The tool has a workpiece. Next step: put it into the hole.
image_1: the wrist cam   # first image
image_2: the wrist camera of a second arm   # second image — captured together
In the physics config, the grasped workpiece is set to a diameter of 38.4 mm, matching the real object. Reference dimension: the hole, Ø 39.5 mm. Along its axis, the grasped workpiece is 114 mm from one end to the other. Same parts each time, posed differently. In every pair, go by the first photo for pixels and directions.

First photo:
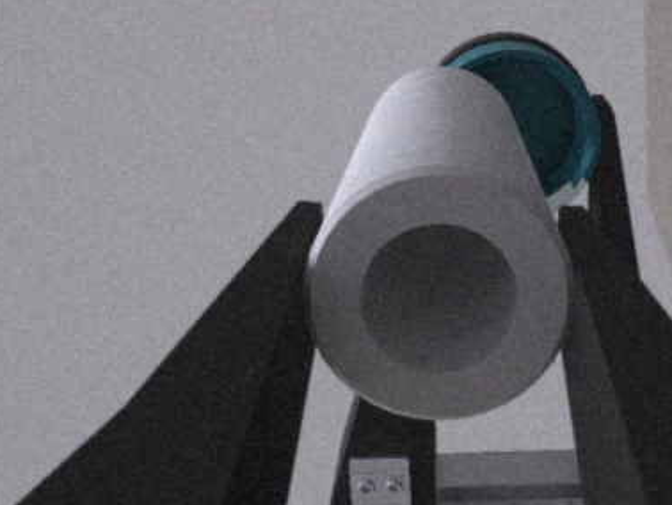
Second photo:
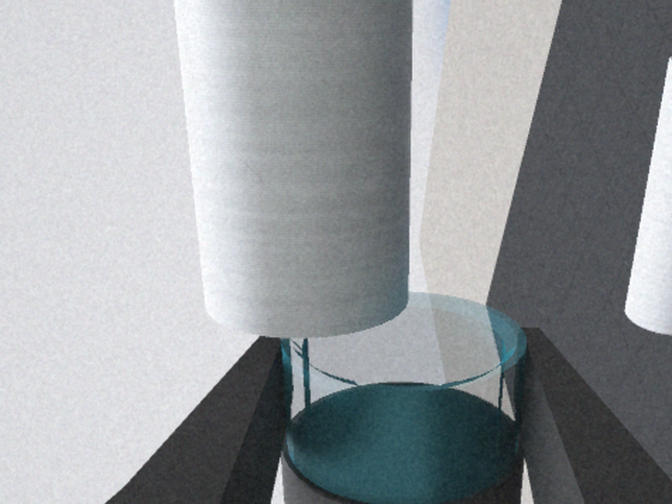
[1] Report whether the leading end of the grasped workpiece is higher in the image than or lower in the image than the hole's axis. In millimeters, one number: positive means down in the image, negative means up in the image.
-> -1
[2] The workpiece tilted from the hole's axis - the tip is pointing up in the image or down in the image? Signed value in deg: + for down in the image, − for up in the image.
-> 0
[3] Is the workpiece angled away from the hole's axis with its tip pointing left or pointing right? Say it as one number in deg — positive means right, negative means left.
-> 0
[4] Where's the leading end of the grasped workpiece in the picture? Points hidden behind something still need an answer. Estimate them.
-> (442, 141)
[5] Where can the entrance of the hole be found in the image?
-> (512, 139)

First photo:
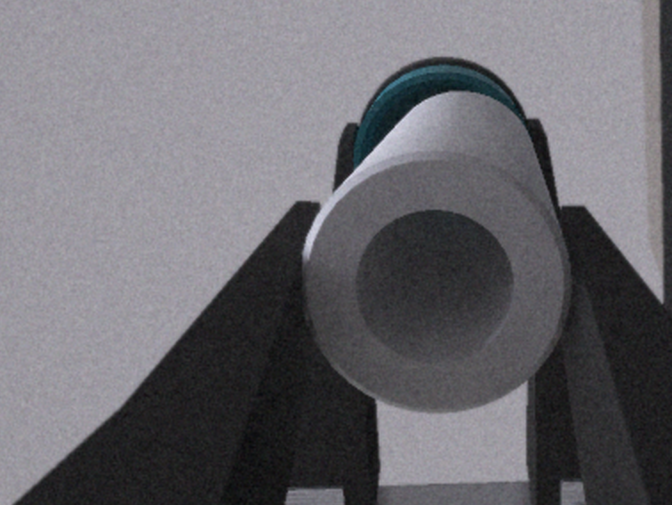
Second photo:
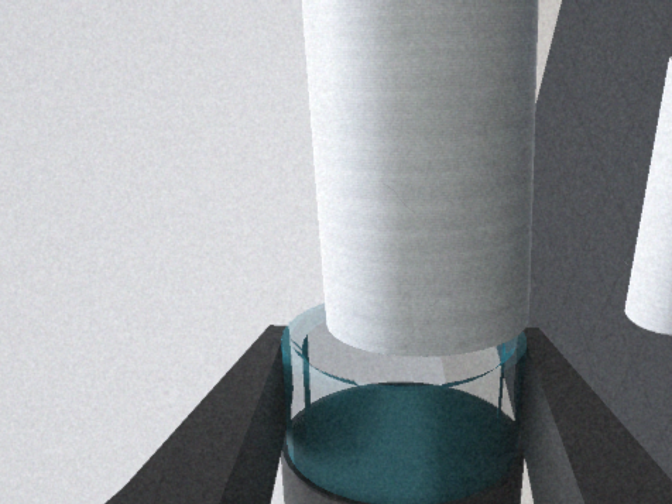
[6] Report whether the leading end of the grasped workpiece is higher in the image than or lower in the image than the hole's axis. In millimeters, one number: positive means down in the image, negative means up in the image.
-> 0
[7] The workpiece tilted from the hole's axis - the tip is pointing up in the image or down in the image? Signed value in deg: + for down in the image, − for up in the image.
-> 2
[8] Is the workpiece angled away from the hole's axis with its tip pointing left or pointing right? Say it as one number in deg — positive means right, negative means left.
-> 3
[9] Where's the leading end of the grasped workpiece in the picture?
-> (460, 166)
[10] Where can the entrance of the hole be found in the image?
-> (443, 162)
